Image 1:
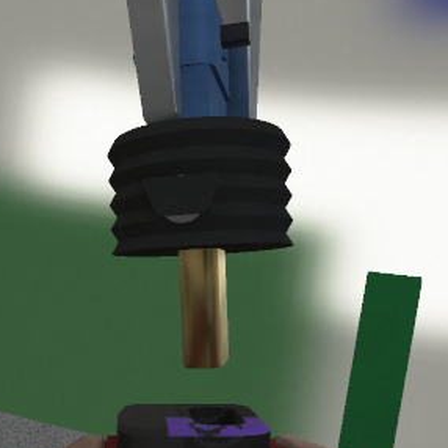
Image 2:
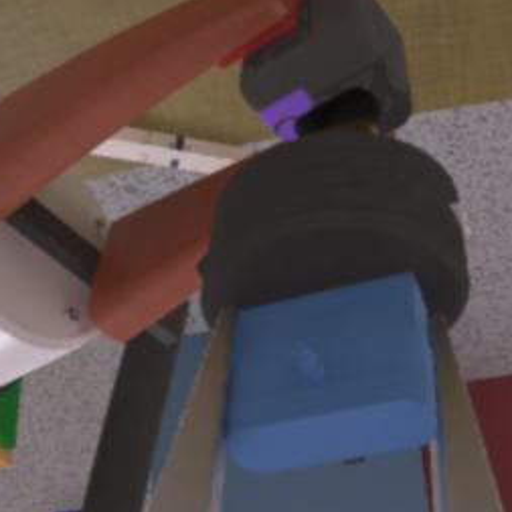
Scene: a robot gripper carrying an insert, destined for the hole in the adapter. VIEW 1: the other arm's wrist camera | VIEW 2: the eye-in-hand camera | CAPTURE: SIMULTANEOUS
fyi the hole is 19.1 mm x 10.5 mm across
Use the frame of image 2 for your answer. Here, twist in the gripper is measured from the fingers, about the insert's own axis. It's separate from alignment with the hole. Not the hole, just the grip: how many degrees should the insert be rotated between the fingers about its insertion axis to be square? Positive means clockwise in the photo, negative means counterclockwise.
20°

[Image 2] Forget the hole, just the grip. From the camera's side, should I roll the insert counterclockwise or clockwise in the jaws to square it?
clockwise

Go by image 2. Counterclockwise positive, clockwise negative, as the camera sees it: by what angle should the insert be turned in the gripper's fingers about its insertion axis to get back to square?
-20°

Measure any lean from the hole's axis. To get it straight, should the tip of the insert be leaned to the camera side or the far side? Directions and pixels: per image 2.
Lean it 2° to the camera side.

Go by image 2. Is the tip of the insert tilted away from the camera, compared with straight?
Yes

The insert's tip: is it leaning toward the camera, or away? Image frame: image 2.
away

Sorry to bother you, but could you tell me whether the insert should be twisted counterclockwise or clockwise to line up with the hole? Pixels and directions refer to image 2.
Counterclockwise

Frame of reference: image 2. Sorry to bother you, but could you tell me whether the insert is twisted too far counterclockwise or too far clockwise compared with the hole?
Clockwise

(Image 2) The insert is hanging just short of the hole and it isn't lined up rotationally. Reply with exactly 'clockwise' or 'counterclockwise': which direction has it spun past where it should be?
clockwise

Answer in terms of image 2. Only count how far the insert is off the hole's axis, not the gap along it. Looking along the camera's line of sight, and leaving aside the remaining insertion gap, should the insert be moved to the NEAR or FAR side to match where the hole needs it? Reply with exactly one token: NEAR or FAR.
FAR

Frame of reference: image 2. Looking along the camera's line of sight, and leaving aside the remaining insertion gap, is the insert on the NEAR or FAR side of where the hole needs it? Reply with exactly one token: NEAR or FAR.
NEAR

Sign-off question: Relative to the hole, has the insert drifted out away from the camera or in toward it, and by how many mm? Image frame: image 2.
In toward the camera, 2 mm
